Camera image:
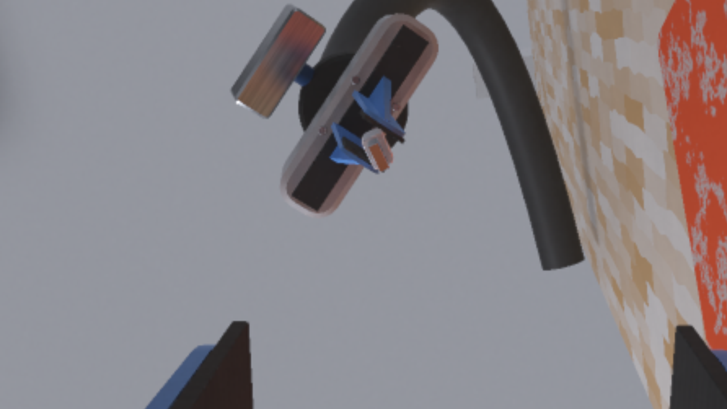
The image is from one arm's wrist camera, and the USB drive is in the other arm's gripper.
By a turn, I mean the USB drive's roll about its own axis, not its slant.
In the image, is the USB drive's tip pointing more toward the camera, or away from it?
Toward
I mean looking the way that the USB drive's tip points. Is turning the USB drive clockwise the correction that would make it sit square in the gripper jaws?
Yes
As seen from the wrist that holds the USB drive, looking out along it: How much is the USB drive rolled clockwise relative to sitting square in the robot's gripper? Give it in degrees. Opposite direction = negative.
-31.6
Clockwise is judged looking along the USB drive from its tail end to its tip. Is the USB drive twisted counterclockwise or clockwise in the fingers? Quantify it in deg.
Counterclockwise, 31.6 deg
